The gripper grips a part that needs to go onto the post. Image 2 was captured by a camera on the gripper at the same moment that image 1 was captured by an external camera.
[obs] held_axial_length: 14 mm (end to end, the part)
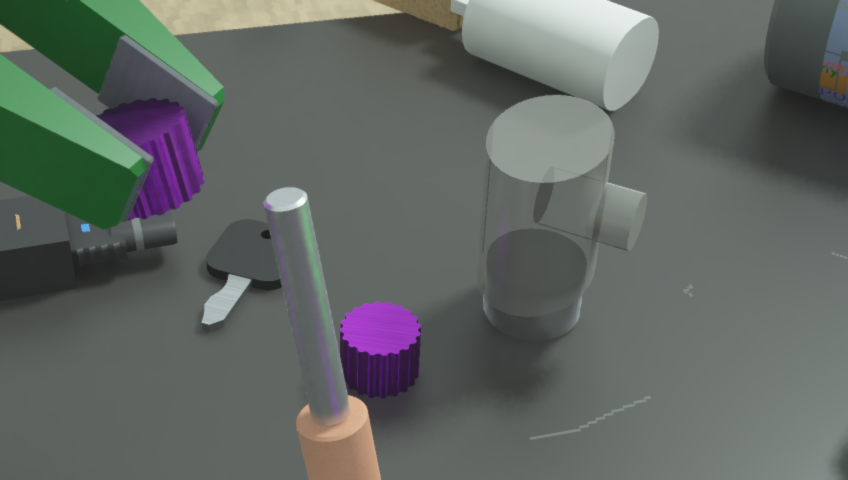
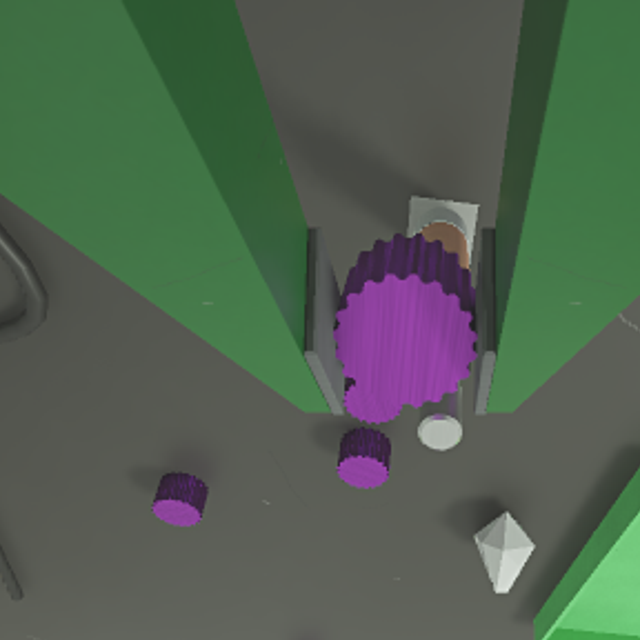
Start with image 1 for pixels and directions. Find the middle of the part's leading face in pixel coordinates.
(152,191)
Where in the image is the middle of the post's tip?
(284,196)
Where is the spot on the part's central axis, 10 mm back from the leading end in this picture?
(136,142)
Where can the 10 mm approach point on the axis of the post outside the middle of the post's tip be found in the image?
(273,146)
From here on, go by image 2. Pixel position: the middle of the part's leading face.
(410,300)
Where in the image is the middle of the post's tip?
(440,434)
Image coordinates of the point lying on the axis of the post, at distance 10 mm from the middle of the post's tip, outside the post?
(439,472)
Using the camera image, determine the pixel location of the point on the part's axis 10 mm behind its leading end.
(406,332)
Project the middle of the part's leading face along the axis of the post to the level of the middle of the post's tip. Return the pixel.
(410,298)
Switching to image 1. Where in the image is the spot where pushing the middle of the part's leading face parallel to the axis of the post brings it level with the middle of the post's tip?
(152,194)
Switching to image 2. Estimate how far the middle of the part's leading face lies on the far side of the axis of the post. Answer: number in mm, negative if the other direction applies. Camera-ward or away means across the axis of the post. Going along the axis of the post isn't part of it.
-25
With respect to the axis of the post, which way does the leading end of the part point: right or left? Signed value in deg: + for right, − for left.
1
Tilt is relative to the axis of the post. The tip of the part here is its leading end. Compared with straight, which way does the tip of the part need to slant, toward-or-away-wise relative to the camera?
Toward the camera
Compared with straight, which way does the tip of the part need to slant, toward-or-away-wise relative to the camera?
Toward the camera
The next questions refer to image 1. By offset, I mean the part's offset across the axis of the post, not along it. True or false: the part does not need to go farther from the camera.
True
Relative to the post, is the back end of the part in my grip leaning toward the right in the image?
No
